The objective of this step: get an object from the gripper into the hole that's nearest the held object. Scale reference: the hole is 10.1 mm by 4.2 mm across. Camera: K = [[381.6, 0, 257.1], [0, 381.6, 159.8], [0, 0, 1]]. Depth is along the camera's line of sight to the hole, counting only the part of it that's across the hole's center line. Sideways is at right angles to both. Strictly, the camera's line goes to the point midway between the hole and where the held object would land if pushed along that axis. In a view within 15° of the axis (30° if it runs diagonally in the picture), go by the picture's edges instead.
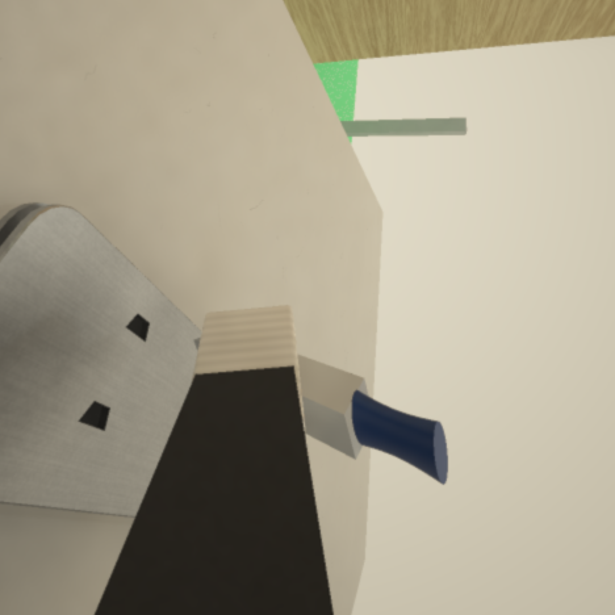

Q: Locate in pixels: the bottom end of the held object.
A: (202,349)

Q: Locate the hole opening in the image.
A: (140,326)

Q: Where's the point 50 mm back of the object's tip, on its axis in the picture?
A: (393,432)

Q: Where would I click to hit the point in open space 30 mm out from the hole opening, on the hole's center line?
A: (241,351)

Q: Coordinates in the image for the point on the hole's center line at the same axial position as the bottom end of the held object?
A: (192,339)

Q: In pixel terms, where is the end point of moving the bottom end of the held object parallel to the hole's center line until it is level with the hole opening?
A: (151,336)

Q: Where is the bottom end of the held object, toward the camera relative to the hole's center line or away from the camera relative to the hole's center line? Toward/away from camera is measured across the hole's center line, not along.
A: Away

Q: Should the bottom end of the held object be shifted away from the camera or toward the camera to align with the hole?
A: Toward

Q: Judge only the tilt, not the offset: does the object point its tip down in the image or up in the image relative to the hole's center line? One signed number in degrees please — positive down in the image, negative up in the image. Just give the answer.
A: -6

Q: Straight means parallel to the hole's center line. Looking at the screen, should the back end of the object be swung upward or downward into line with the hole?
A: upward

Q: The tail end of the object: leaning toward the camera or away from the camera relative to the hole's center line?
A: Toward

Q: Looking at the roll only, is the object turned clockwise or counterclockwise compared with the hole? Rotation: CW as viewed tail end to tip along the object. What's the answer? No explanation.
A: Clockwise

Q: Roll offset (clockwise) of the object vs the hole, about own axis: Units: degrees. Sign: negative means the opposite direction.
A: 27

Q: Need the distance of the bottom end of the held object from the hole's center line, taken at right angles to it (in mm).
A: 6.5 mm
